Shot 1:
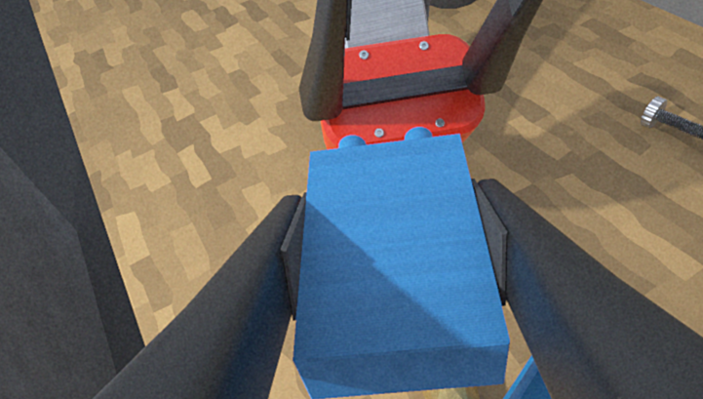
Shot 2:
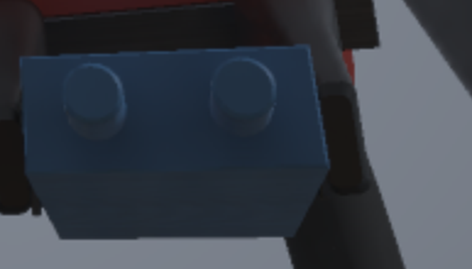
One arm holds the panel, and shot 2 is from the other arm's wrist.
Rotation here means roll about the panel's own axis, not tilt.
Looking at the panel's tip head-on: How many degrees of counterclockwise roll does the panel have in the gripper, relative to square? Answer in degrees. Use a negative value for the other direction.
-2.5
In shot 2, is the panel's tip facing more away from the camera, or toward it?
Toward
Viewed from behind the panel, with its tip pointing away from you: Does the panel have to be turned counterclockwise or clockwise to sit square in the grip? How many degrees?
2.5° clockwise
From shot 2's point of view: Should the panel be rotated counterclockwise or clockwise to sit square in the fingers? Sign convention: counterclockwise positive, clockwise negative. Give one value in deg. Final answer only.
+2.5
